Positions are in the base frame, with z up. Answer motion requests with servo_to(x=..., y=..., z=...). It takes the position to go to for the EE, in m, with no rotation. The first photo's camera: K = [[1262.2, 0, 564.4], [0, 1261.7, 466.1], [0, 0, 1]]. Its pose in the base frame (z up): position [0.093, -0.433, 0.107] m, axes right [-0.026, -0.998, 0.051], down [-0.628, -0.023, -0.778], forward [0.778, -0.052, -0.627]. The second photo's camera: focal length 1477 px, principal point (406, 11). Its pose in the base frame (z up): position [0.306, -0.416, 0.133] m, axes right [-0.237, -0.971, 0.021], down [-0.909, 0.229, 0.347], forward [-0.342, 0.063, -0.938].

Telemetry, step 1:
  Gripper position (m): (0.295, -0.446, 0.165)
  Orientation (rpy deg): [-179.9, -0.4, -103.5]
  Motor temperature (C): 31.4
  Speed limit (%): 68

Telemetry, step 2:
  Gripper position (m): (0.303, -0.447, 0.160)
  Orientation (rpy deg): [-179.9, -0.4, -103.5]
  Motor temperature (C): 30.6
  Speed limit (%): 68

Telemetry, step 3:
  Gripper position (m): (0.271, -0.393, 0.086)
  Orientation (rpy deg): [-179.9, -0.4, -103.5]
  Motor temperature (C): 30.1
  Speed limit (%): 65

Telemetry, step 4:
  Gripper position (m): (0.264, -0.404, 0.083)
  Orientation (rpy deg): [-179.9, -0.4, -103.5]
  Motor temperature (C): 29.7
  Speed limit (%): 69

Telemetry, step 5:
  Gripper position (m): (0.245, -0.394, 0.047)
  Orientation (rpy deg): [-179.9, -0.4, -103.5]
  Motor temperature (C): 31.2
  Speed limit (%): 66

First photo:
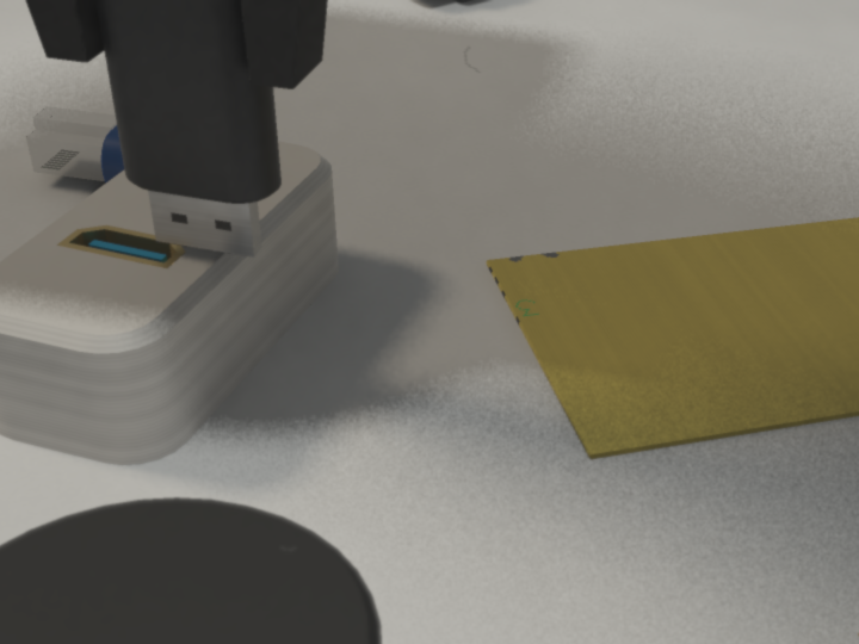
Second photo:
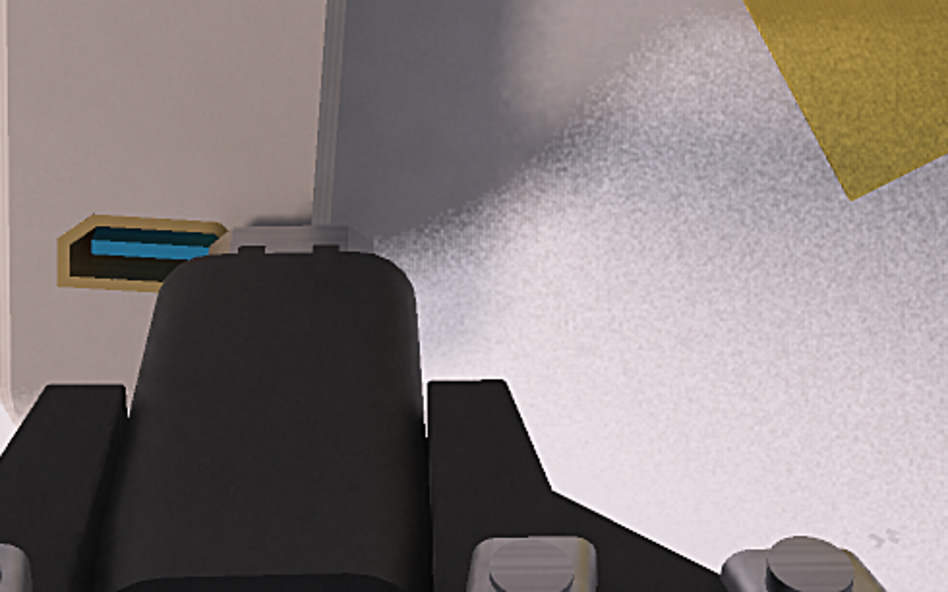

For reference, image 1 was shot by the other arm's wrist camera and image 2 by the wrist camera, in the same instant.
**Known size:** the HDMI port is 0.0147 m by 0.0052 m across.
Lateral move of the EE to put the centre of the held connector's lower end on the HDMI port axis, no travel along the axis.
servo_to(x=0.246, y=-0.382, z=0.047)
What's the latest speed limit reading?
66%
